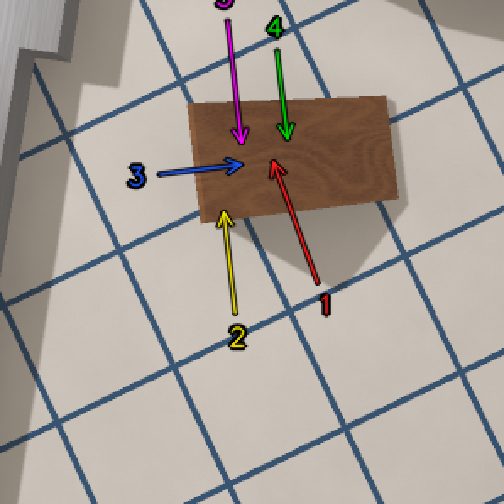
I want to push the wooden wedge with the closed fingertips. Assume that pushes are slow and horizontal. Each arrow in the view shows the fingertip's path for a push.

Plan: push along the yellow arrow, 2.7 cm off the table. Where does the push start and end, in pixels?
From (235, 313) to (223, 212)

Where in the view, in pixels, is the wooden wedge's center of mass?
(272, 159)

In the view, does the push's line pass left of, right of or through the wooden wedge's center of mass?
Left of it

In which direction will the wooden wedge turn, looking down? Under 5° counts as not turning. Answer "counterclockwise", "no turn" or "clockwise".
clockwise
